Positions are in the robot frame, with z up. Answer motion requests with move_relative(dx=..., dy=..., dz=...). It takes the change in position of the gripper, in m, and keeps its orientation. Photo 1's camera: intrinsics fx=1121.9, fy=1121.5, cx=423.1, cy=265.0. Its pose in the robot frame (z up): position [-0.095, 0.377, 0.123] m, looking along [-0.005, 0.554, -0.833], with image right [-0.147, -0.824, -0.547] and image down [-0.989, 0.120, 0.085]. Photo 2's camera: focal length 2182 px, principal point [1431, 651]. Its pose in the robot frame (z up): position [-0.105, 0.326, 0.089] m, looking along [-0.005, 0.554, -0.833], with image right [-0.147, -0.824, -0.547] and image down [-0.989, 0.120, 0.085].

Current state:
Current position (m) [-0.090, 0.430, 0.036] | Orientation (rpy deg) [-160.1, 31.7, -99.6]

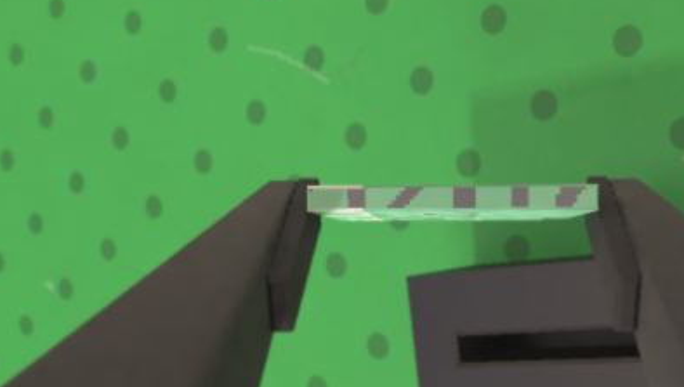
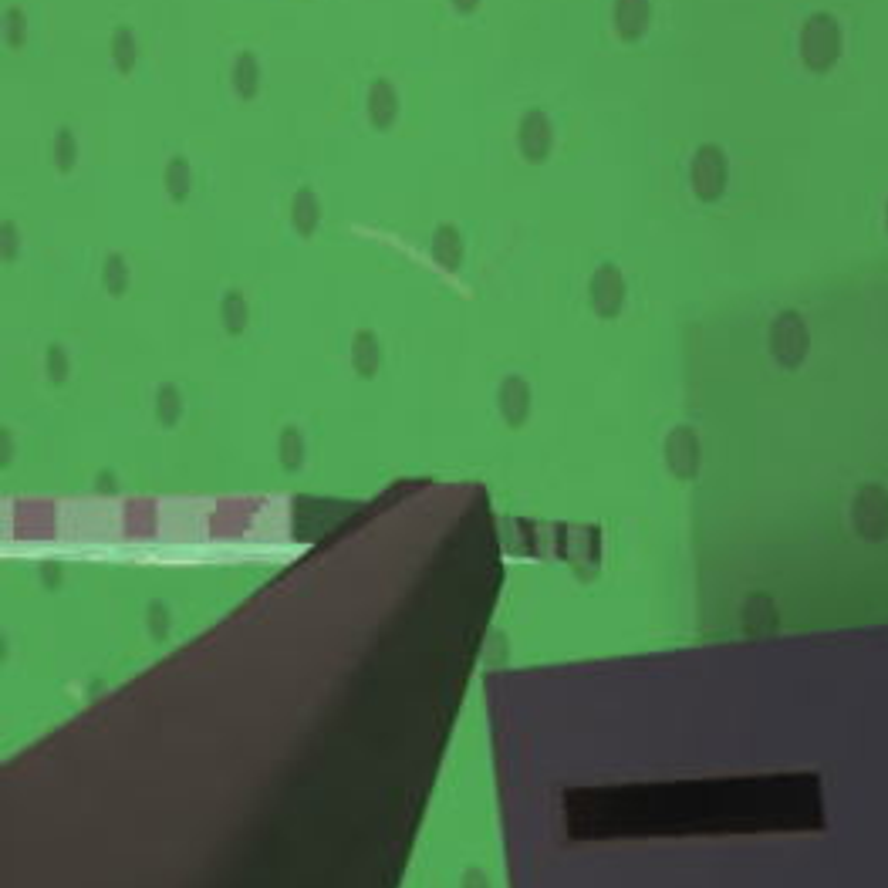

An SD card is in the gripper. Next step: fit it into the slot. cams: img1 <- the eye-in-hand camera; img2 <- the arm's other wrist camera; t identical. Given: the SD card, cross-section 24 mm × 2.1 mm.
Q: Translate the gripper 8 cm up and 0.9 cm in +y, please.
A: move_relative(dx=0.000, dy=0.009, dz=0.080)

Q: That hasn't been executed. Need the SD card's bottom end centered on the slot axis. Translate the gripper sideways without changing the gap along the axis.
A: move_relative(dx=-0.018, dy=0.000, dz=0.000)
